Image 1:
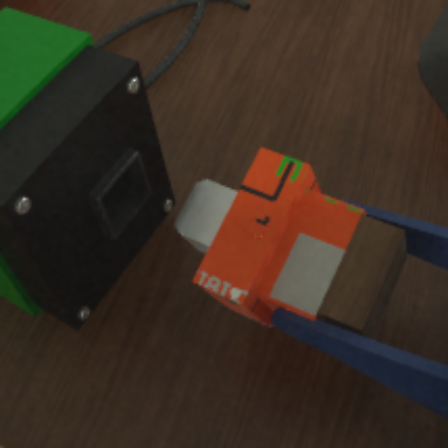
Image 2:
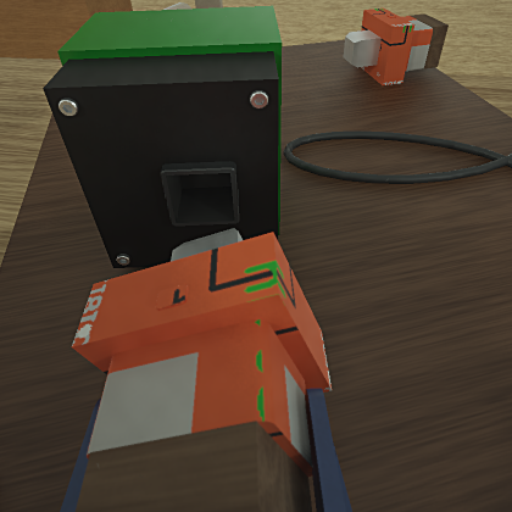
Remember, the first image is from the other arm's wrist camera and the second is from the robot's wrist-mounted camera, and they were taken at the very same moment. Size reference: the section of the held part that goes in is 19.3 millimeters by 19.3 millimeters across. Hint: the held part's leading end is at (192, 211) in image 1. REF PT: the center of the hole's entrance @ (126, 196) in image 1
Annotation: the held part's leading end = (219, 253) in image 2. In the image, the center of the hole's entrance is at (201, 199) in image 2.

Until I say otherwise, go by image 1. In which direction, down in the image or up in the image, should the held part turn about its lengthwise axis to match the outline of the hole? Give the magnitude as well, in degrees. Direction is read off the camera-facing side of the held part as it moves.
Up, 19°

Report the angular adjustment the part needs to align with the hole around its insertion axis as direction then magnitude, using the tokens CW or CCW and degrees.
CW 19

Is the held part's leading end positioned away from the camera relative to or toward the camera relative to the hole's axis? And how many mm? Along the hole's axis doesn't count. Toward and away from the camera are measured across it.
Away, 5.5 mm

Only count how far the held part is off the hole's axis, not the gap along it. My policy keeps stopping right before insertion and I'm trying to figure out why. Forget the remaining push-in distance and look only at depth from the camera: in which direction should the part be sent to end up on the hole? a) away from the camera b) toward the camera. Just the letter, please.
b

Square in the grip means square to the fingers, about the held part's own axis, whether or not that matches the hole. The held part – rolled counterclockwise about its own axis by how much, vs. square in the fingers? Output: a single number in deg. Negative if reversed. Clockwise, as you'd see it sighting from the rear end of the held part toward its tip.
19
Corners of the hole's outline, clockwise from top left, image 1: (137, 156), (149, 194), (115, 235), (101, 199)
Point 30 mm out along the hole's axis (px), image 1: (201, 230)
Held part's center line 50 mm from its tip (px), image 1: (332, 269)
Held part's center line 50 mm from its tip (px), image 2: (209, 439)
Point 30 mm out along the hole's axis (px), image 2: (193, 269)
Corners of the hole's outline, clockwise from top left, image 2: (165, 175), (230, 172), (234, 220), (176, 223)
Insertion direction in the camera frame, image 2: [-0.03, -0.65, 0.76]
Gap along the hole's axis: 21.9 mm
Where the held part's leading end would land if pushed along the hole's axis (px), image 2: (222, 204)
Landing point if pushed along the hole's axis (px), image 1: (139, 188)

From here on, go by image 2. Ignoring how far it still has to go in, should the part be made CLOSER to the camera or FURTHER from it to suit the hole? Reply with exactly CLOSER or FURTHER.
CLOSER
